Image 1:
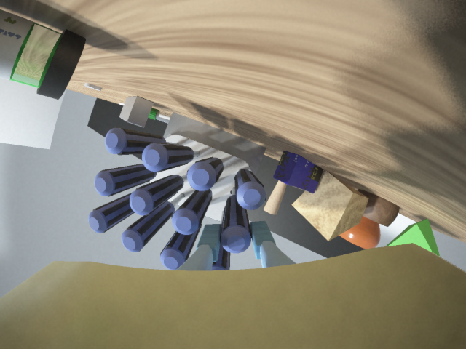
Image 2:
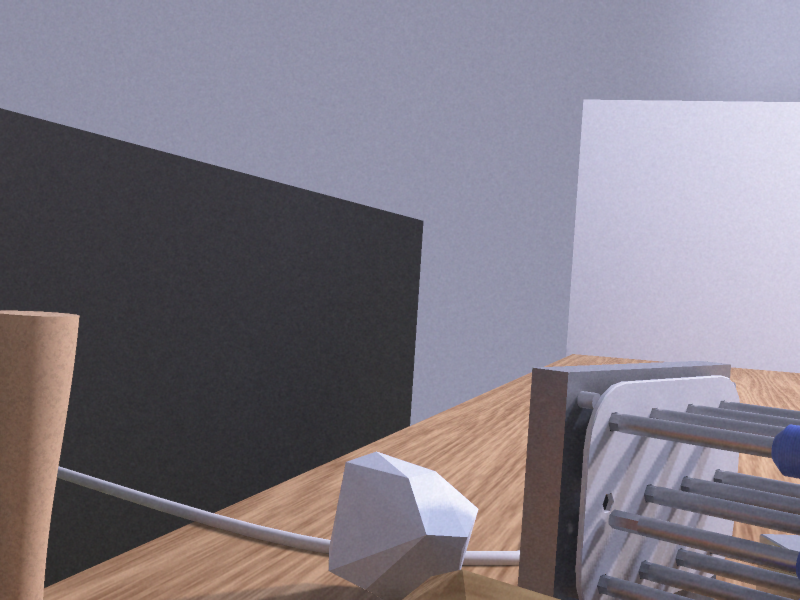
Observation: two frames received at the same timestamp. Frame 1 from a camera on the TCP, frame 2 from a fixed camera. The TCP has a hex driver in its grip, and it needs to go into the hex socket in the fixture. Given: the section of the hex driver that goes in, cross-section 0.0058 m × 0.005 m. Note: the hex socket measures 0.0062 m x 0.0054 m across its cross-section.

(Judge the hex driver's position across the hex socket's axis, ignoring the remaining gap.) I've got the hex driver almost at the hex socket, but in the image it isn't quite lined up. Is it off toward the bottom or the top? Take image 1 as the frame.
top
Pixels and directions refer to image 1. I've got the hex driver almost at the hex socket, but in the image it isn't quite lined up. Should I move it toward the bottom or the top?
bottom
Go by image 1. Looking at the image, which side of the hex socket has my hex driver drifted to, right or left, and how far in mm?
Right, 2 mm
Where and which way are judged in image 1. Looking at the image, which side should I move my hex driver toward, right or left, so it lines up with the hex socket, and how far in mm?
Left, 2 mm
